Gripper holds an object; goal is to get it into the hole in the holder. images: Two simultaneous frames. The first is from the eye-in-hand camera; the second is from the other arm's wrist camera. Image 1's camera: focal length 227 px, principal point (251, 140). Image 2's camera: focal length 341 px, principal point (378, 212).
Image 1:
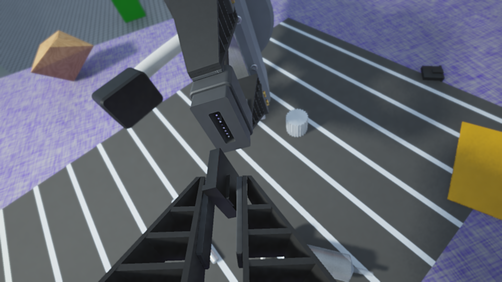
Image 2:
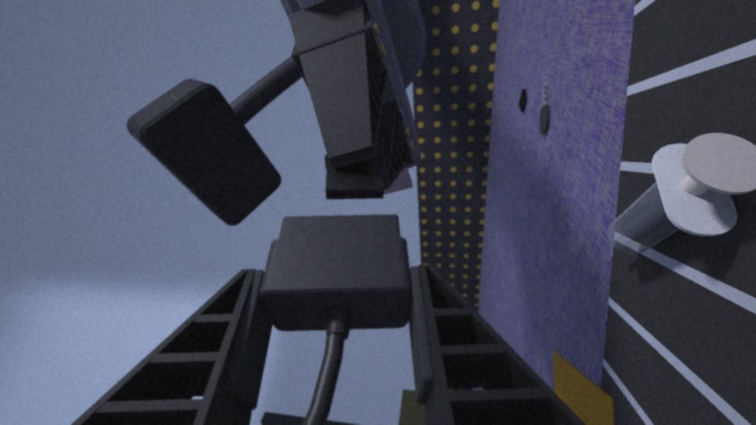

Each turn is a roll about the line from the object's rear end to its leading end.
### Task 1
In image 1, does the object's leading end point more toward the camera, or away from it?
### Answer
Away
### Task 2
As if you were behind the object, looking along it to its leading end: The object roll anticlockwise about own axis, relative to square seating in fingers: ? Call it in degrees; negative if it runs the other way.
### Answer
20
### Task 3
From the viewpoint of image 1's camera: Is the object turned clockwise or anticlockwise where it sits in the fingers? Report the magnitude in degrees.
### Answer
20 degrees anticlockwise
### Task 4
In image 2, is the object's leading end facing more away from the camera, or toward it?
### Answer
Toward
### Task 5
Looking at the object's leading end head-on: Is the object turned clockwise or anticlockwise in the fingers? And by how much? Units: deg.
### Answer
20 degrees clockwise
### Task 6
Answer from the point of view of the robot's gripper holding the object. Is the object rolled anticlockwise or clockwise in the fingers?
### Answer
Anticlockwise
